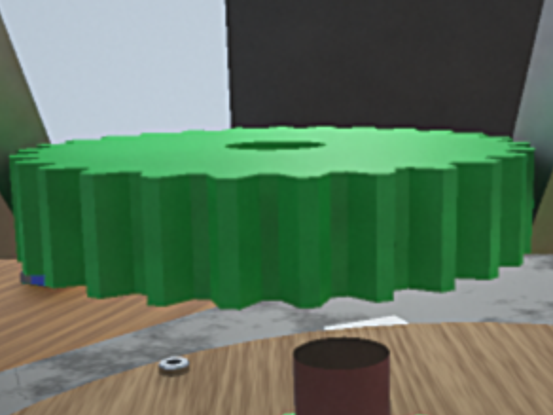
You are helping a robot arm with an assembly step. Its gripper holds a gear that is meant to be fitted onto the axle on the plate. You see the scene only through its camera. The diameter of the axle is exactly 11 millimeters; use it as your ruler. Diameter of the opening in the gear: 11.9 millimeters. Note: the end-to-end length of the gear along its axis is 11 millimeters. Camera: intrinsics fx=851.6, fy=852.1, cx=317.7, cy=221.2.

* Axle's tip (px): [341, 352]
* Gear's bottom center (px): [277, 240]
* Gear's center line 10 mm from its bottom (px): [275, 157]
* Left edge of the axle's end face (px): [292, 353]
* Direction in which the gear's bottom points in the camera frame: [0.01, 0.98, 0.18]

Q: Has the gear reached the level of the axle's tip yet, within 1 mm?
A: No
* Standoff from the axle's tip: 11.2 mm
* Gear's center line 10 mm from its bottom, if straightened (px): [274, 157]
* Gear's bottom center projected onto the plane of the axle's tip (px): [280, 331]

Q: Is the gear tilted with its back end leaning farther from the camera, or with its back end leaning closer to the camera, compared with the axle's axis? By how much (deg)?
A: 0°

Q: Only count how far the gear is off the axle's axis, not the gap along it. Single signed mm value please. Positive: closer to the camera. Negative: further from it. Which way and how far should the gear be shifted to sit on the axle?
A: 8.3

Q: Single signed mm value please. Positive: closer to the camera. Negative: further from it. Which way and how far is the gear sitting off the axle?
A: -8.3

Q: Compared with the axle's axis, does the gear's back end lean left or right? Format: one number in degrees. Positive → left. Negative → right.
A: -1

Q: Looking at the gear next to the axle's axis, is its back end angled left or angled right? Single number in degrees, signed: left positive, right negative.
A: -1
